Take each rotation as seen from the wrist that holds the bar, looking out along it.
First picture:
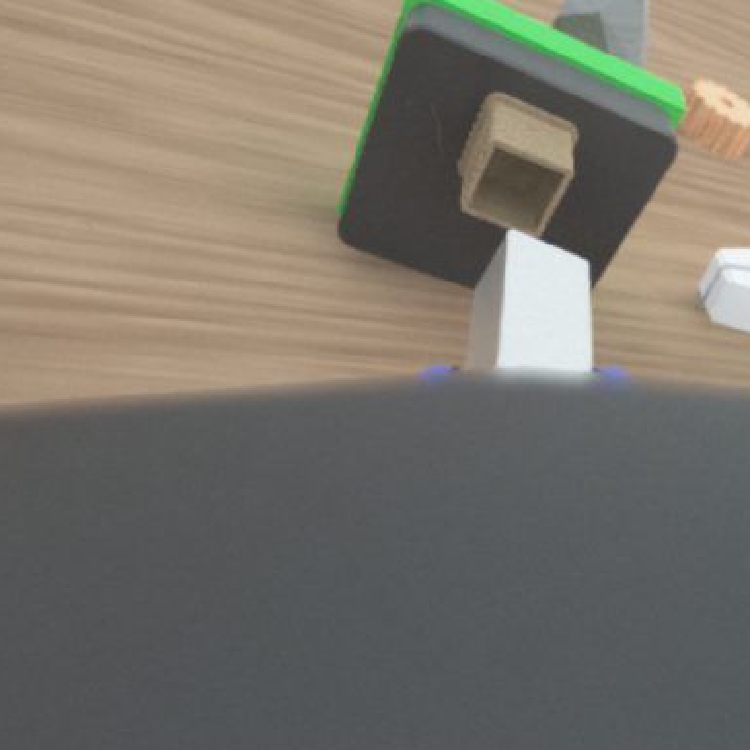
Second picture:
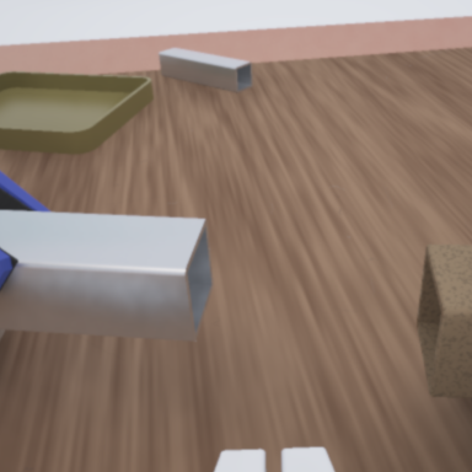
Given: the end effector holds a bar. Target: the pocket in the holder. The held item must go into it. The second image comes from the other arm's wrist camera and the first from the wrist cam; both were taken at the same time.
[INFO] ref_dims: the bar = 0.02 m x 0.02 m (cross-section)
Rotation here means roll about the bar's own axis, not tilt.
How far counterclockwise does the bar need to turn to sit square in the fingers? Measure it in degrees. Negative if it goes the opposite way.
25
